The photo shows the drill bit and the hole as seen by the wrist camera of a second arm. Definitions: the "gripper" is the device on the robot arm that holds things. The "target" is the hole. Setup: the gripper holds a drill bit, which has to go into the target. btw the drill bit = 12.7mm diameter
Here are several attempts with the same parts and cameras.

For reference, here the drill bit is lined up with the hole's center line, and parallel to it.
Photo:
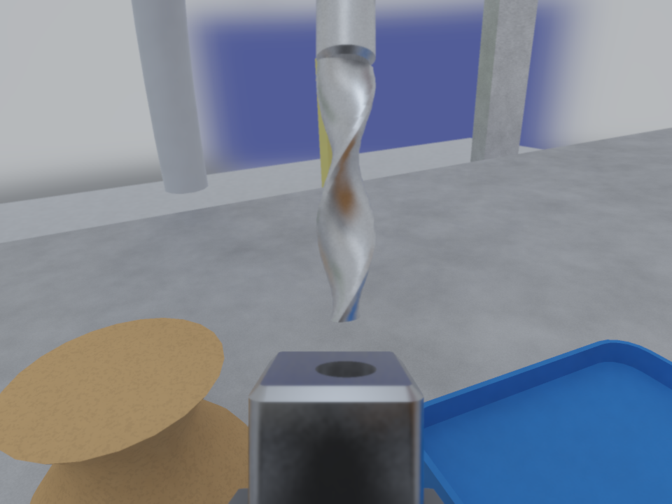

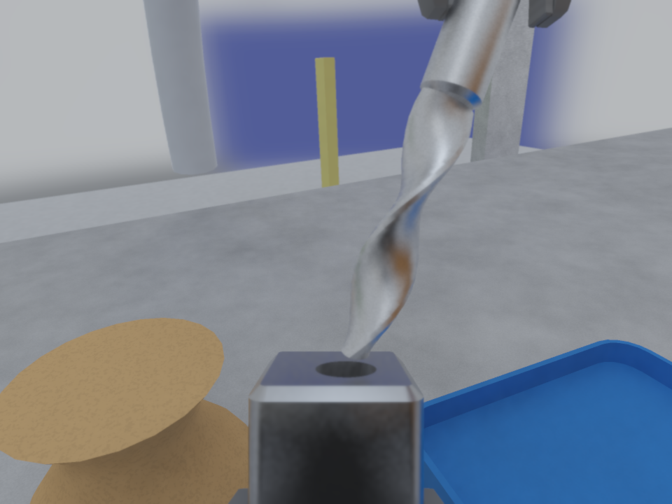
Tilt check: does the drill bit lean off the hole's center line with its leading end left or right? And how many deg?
Left, 20°
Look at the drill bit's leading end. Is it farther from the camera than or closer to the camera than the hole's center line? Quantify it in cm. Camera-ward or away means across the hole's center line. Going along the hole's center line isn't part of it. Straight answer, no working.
Closer, 0.2 cm
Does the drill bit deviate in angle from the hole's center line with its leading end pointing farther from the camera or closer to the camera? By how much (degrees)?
Farther, 3°
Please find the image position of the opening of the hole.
[345, 368]
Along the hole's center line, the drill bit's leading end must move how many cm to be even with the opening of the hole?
0.4 cm

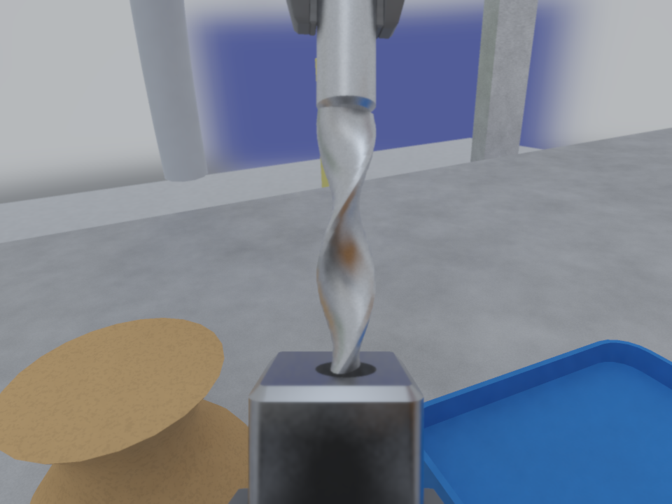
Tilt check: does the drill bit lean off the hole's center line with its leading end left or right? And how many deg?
0°
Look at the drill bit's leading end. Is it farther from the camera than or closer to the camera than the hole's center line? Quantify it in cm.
0.0 cm
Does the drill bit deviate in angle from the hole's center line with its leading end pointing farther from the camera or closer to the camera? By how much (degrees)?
0°
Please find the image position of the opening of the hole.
[345, 368]
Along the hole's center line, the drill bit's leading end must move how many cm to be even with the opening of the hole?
0.1 cm

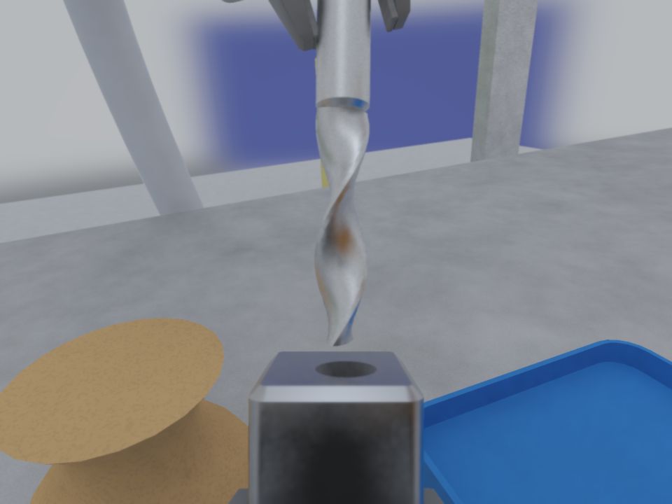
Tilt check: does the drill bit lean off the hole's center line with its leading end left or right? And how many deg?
Left, 1°
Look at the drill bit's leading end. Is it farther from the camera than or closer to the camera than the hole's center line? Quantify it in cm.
Farther, 1.0 cm
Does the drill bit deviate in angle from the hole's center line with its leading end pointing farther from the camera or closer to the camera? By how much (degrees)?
Farther, 1°
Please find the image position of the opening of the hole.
[345, 368]
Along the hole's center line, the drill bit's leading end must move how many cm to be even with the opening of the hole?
0.4 cm

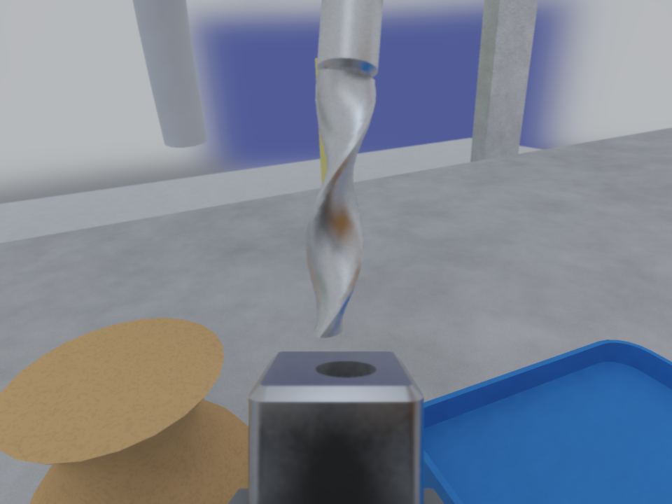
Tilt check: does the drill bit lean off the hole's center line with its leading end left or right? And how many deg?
Left, 4°
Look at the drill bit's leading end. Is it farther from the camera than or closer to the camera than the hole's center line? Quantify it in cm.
Farther, 0.2 cm
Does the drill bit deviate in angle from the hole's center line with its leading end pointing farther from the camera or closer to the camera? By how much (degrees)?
Farther, 4°
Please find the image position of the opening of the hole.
[345, 368]
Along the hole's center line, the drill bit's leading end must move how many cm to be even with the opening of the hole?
0.8 cm

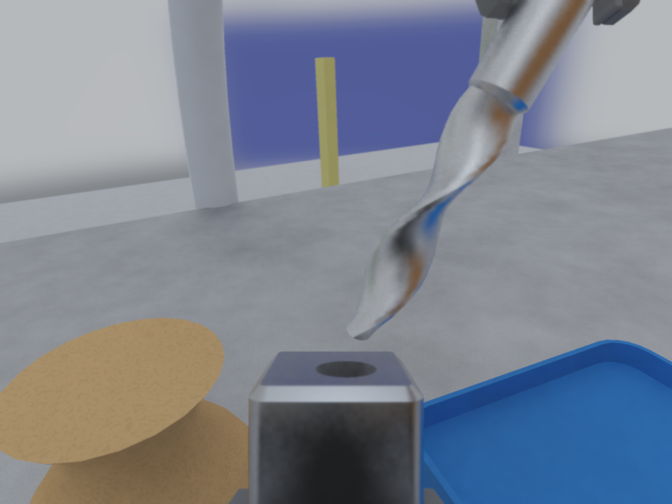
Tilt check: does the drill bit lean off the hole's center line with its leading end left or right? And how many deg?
Left, 29°
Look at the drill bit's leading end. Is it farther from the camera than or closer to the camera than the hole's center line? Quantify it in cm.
Farther, 0.4 cm
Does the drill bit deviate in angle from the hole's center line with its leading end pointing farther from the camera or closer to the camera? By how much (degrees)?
Farther, 13°
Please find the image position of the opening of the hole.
[345, 368]
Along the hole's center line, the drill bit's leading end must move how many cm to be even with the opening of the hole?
0.8 cm

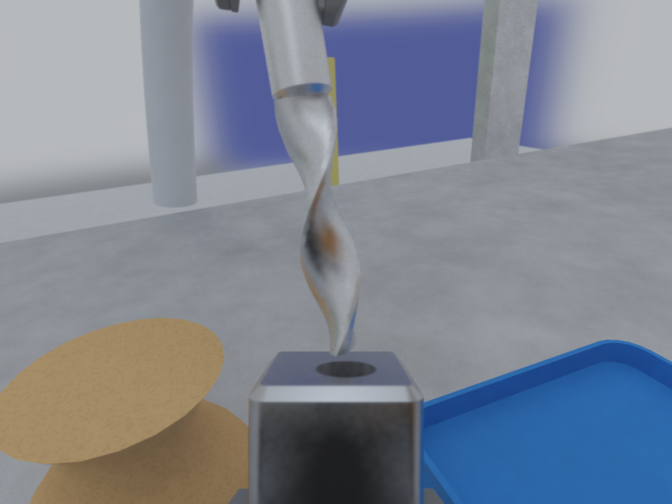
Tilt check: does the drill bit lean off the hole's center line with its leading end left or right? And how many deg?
Right, 9°
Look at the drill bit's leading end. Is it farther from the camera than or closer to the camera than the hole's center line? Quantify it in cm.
Farther, 0.5 cm
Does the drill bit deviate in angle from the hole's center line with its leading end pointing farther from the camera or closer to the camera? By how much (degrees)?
Farther, 6°
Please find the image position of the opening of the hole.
[345, 368]
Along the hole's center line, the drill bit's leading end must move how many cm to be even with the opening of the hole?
0.4 cm

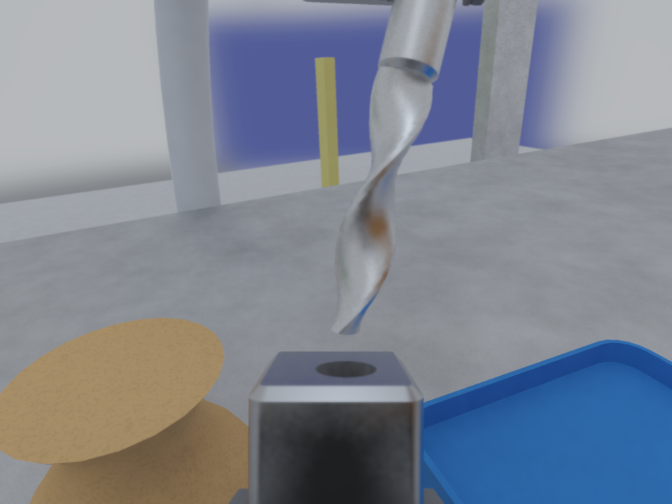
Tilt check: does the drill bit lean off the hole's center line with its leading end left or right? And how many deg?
Left, 13°
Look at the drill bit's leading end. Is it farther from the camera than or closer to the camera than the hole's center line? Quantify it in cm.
0.0 cm
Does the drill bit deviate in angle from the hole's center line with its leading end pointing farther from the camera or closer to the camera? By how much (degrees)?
Farther, 3°
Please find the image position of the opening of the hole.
[345, 368]
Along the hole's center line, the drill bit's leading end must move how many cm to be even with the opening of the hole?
0.8 cm
